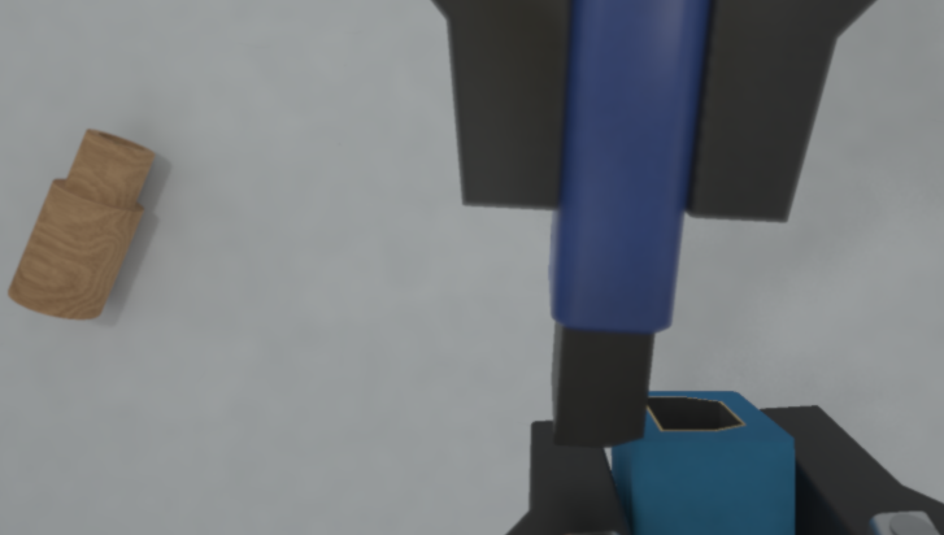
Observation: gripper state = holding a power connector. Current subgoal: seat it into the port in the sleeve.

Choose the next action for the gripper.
Swing the power connector's tail end 6° left and 14° away from the camera, pivoting on its leading end. Move the power connector 12.6 mm right and 14.8 mm away from the camera. Then push it straight in.
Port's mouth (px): (691, 412)
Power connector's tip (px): (594, 412)
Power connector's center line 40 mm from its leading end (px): (622, 85)
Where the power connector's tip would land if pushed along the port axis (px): (594, 440)
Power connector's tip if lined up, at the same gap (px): (691, 387)
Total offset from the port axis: 19.4 mm
